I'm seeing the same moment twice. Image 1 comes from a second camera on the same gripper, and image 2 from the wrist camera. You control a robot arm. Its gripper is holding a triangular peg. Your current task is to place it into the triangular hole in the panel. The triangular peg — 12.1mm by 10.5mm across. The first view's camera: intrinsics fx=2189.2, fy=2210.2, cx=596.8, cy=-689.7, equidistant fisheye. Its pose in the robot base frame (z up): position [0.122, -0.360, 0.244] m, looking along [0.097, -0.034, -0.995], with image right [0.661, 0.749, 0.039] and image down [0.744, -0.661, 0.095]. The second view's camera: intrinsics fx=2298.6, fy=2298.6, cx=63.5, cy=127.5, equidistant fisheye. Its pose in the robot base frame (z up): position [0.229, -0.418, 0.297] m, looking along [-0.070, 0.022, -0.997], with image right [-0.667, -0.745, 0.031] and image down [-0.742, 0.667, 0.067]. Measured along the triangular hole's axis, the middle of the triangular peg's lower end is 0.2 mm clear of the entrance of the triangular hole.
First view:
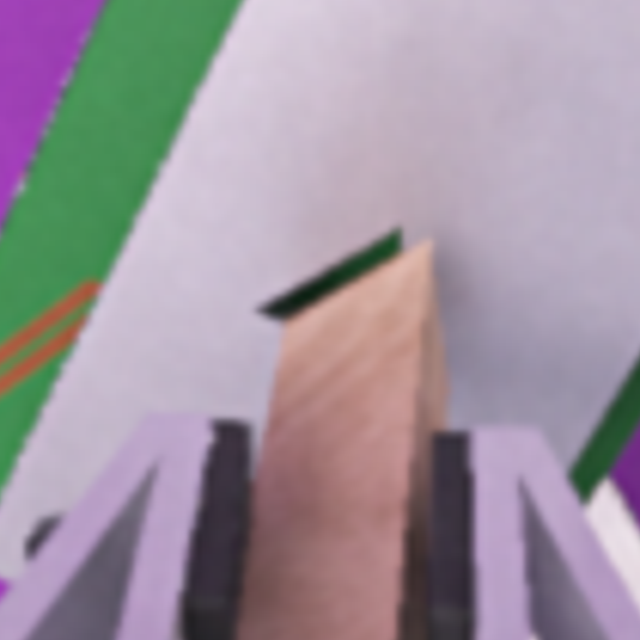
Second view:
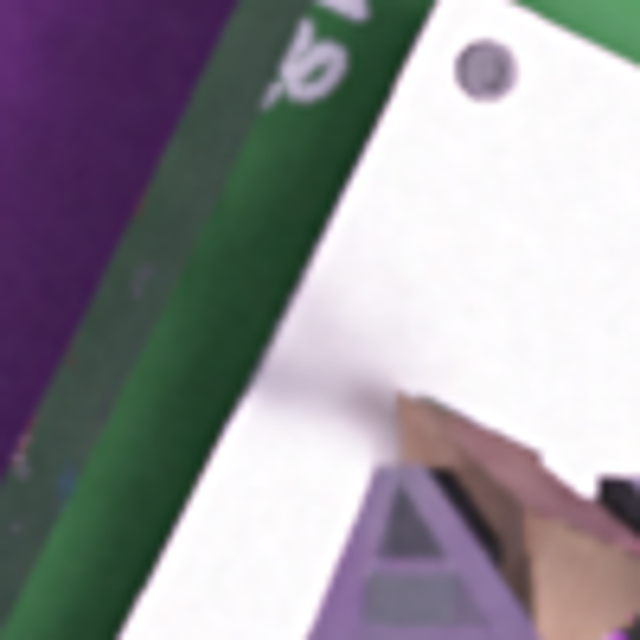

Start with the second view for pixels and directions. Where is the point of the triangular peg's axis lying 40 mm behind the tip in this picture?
[567, 574]
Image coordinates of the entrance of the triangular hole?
[466, 460]
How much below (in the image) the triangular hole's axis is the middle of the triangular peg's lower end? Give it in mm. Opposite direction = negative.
-0.6
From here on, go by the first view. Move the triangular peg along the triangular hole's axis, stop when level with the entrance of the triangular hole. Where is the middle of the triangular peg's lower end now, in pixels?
[387, 315]
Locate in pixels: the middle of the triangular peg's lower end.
[387, 317]
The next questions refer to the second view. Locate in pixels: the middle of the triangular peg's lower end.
[442, 454]
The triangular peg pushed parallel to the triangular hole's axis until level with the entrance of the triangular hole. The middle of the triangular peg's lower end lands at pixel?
[441, 453]
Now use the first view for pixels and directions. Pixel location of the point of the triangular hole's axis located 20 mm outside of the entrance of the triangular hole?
[336, 477]
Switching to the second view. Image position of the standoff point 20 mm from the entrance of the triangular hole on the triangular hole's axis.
[520, 516]
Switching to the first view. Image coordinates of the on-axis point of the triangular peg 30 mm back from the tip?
[356, 595]
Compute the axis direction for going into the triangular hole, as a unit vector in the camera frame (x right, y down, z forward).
[-0.04, -0.10, 0.99]
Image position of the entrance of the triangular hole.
[356, 306]
